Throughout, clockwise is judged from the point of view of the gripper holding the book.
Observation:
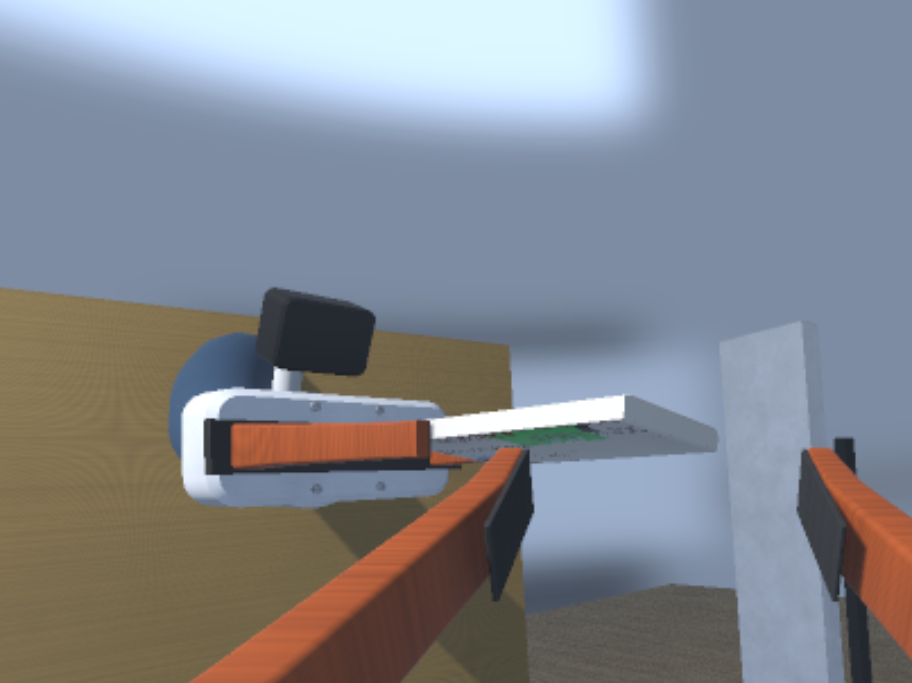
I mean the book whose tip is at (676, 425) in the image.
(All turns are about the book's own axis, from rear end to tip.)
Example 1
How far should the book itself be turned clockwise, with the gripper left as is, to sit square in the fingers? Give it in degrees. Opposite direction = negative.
+9
